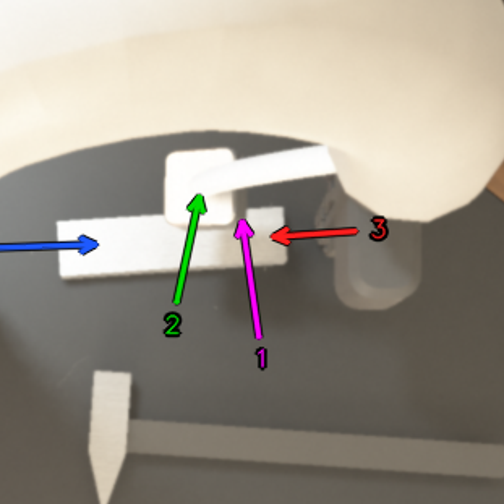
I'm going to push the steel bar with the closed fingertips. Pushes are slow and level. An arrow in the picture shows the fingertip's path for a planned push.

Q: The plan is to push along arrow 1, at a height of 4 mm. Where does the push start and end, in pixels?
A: From [258, 336] to [242, 222]

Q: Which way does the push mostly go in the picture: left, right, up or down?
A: up

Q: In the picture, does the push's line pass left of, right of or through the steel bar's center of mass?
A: Right of it

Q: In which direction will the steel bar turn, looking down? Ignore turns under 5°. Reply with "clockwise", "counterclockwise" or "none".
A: counterclockwise
